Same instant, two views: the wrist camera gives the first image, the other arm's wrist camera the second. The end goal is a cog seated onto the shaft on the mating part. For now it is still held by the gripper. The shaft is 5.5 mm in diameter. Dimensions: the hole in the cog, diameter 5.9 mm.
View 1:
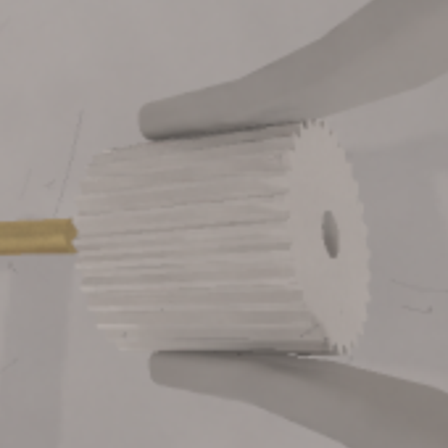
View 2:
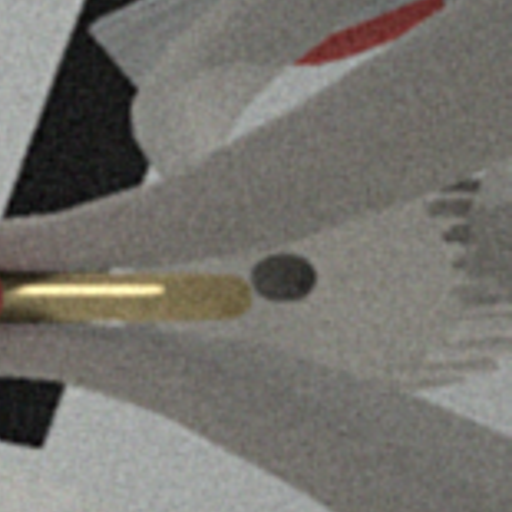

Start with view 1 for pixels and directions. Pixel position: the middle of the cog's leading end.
[124, 249]
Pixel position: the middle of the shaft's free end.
[73, 235]
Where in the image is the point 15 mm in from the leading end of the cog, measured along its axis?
[252, 240]
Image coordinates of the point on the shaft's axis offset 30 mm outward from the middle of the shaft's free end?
[334, 227]
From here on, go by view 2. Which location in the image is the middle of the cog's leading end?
[282, 277]
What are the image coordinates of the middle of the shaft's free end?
[223, 297]
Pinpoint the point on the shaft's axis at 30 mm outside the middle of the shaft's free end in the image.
[381, 297]
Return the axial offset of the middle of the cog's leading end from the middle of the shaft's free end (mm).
7
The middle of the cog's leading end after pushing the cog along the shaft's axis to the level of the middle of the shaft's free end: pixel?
[241, 277]
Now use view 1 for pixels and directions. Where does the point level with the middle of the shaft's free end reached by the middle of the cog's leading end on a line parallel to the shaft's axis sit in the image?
[68, 250]
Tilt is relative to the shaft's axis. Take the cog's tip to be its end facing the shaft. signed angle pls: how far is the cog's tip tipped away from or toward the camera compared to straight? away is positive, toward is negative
+2.3°
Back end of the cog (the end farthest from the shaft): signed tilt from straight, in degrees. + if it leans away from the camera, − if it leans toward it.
-2.3°
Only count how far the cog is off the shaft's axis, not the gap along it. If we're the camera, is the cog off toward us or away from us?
toward us
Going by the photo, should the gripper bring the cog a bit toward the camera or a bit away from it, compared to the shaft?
A bit away from the camera, 2 mm.
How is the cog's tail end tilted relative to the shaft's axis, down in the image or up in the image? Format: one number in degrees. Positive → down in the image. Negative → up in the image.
-3.3
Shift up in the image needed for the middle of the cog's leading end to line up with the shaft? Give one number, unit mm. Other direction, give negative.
2
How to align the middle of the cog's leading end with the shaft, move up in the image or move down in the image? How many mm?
2 mm up
